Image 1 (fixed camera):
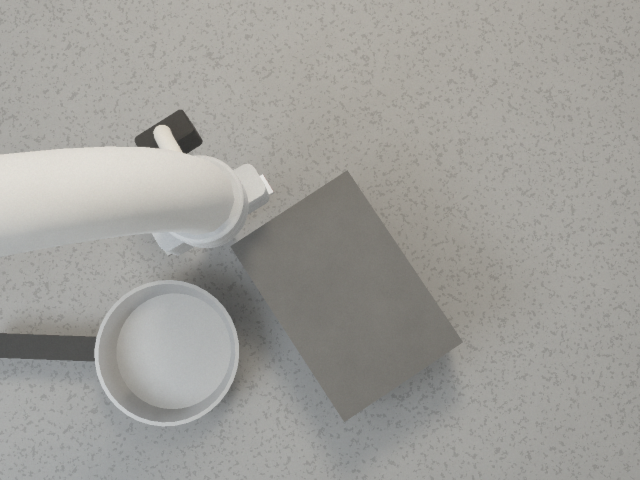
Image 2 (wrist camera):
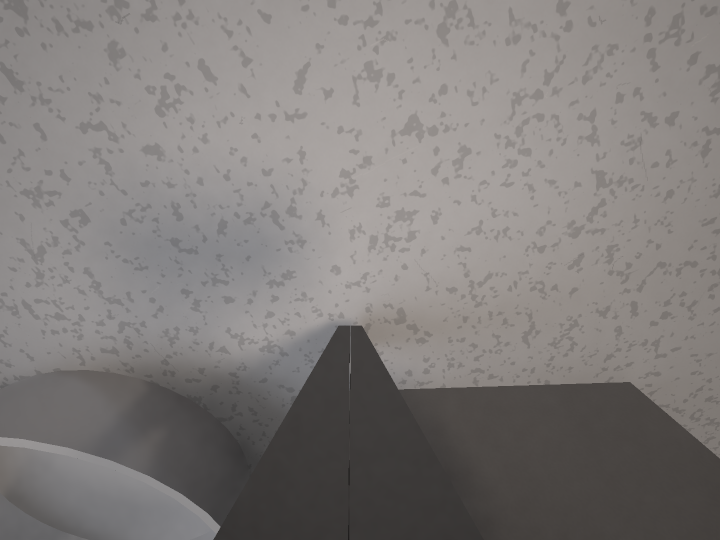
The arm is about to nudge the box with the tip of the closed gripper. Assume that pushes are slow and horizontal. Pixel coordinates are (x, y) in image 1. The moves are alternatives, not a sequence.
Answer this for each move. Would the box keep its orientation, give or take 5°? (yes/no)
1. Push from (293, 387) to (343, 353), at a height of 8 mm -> no
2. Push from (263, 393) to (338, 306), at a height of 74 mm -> yes
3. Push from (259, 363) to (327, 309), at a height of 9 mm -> yes
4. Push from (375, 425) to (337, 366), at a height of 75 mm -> no
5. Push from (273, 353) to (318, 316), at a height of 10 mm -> yes
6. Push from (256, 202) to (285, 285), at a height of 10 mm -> no
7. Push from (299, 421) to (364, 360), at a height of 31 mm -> no
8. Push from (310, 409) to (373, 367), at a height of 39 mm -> no
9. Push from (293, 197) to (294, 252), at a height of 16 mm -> no
